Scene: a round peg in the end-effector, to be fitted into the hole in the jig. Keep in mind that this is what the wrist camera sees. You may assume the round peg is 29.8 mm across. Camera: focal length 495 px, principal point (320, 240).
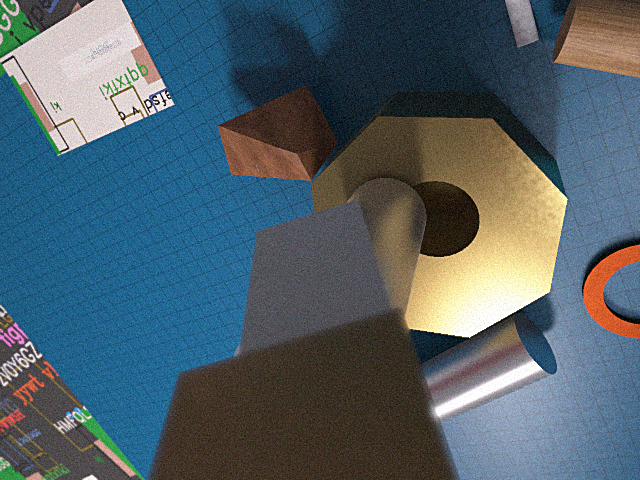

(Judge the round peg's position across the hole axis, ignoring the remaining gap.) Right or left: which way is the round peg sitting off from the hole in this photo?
left
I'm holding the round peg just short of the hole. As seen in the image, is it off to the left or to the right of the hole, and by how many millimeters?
To the left, 18 mm
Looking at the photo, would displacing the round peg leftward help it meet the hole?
No
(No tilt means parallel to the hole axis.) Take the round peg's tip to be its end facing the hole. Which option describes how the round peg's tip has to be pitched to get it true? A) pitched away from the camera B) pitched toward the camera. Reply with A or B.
B
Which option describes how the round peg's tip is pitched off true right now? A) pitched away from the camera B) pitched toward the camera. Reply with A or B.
A
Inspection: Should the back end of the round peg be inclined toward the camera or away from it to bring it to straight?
The back end should be inclined 8° away from the camera.
